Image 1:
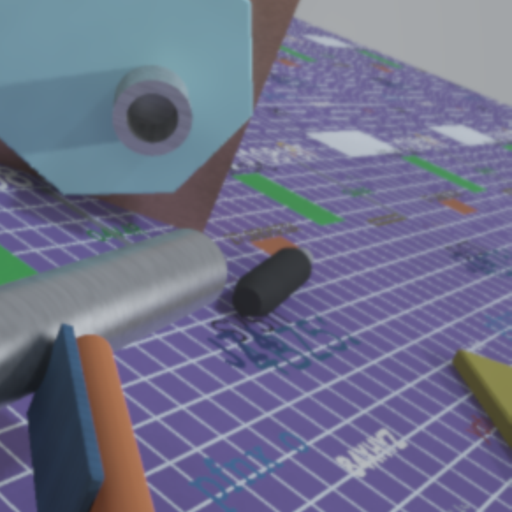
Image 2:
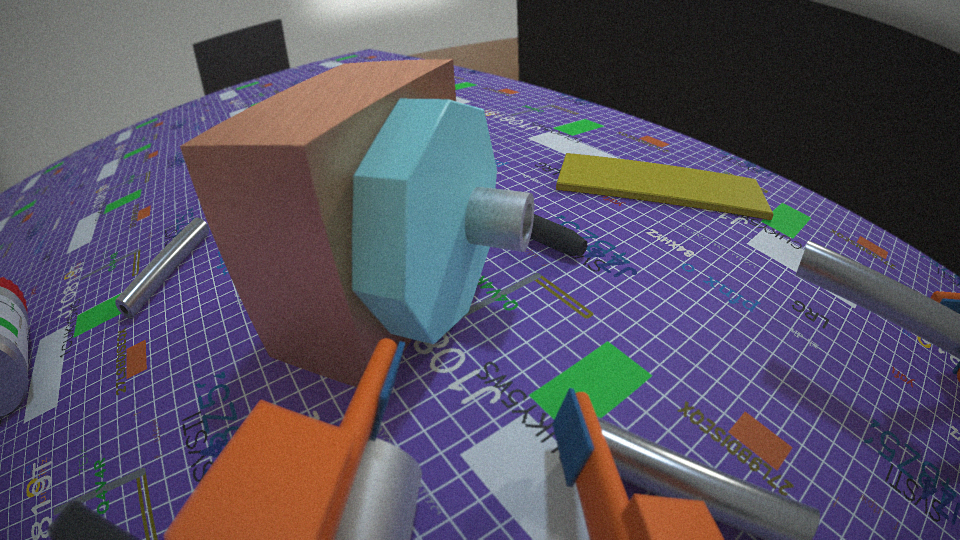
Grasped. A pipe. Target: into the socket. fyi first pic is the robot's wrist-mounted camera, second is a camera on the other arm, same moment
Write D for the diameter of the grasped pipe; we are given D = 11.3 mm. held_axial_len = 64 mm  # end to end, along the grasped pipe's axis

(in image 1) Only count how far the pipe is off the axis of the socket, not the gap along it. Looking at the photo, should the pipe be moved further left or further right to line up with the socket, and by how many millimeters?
Further left, 3.9 mm
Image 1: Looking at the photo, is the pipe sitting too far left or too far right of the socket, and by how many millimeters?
Too far right, 3.9 mm
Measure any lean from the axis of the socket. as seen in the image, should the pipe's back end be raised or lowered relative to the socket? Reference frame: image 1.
it should be lowered.
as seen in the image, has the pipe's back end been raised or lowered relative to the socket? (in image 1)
it's been raised.
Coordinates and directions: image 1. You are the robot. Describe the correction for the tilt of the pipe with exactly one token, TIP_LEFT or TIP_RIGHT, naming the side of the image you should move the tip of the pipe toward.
TIP_LEFT
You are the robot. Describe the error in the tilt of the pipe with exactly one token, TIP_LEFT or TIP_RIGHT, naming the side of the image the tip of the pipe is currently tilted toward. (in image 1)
TIP_RIGHT
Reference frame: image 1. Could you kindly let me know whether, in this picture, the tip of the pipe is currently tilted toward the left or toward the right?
The tip is tilted toward the right.
